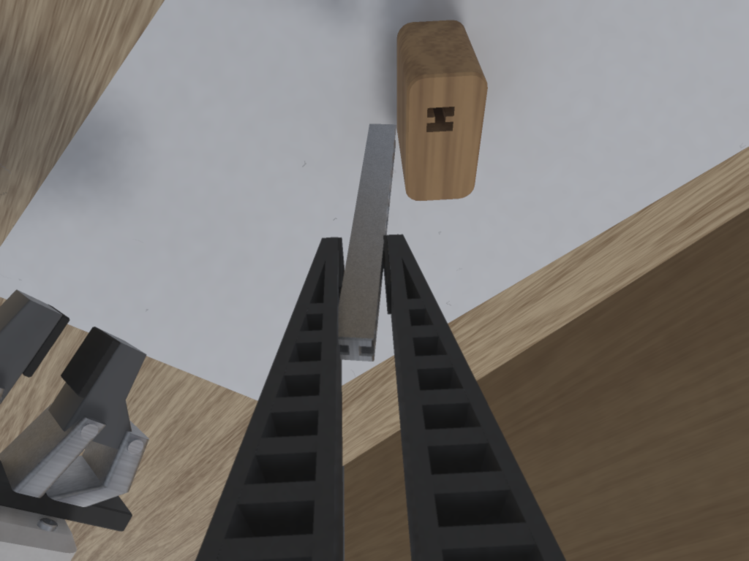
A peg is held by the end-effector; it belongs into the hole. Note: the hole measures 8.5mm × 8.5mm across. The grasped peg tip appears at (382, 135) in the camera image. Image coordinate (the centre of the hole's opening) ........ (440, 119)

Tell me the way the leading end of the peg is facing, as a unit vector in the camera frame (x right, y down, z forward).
[0.08, -0.74, 0.67]
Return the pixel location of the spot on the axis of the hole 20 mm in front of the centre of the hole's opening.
(449, 155)
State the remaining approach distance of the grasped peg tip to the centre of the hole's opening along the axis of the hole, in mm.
11.4 mm
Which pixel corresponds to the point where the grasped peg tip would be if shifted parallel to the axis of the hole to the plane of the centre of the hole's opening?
(380, 115)
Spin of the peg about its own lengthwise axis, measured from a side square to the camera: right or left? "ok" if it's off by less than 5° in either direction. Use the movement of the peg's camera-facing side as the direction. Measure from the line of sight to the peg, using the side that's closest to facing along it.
left
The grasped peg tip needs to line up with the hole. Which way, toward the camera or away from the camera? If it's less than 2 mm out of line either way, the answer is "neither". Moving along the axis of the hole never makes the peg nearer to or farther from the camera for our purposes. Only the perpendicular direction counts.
away
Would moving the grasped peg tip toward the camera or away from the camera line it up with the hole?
away
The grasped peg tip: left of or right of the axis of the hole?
left
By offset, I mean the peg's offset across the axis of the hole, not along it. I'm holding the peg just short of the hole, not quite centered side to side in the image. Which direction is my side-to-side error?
Leftward.
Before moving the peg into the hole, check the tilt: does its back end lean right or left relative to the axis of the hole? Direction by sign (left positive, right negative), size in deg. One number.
7.4
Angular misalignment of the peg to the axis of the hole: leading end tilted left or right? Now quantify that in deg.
7.4° right
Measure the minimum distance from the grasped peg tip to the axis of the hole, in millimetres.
19.0
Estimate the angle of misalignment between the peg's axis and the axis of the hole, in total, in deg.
7.5
